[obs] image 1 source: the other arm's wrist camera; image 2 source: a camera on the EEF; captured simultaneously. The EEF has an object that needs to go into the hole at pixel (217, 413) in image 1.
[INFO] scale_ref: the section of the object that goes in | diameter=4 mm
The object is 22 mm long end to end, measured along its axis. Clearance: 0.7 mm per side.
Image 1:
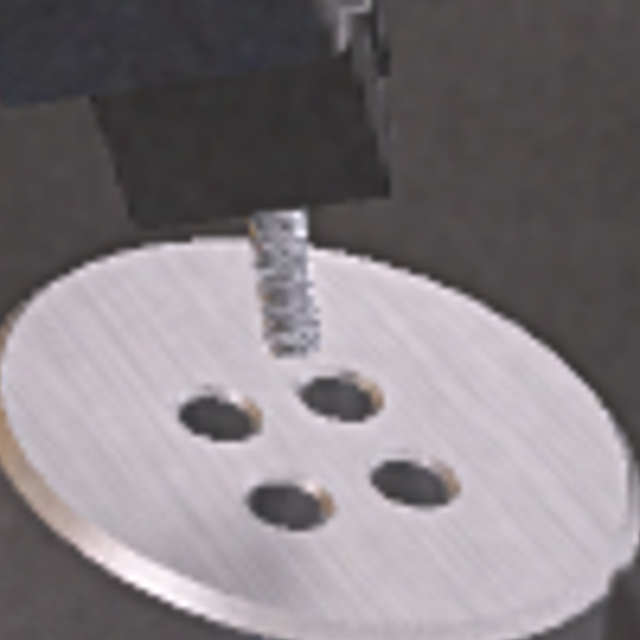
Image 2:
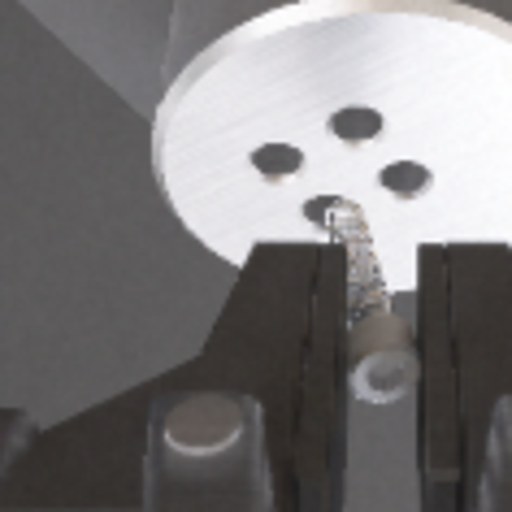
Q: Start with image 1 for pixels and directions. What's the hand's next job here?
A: Swing the object's tail end 16.7° right and 7.0° to the near side, pivoting on its tip. Move the object 0.0043 m left and 0.0011 m to the far side. Then slide it straight in.
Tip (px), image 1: [294, 347]
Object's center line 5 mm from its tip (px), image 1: [284, 282]
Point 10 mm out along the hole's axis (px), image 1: [237, 298]
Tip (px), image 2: [344, 215]
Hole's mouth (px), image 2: [356, 128]
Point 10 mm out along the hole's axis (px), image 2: [359, 205]
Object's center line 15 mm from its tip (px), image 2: [370, 314]
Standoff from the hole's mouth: 0.0077 m
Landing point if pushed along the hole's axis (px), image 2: [343, 156]
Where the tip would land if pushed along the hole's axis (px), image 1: [277, 436]
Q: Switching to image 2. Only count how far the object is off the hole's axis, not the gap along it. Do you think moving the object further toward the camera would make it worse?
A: No
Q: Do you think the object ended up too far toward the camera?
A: No
